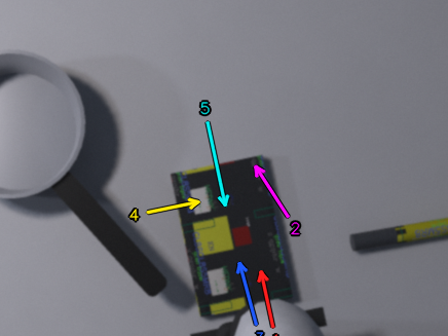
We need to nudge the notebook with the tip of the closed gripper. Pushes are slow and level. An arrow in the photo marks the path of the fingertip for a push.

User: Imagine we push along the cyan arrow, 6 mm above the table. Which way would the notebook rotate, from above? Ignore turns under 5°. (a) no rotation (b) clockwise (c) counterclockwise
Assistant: a

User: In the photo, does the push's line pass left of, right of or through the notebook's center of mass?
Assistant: Through it

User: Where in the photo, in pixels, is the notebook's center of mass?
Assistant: [231, 235]

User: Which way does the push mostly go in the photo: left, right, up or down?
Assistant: down

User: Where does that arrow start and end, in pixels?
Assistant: From [207, 122] to [225, 205]
